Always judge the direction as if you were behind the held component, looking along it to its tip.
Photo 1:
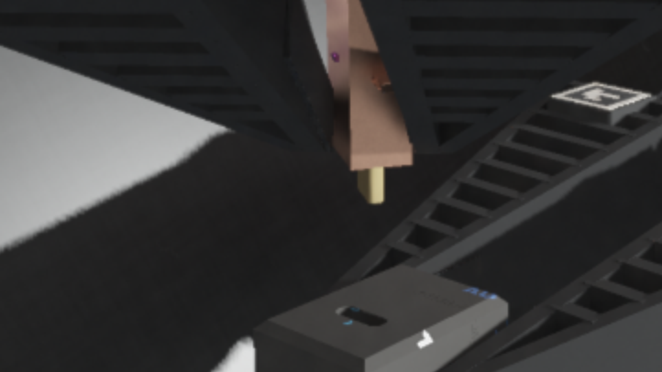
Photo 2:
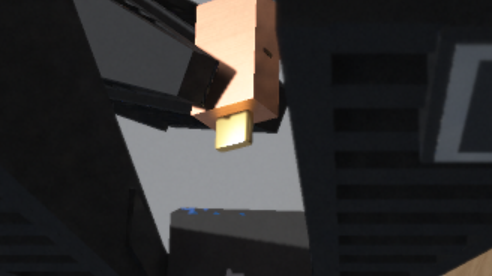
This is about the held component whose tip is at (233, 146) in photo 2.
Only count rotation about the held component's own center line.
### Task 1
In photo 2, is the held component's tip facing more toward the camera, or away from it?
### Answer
toward

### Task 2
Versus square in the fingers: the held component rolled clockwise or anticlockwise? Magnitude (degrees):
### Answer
anticlockwise, 20°
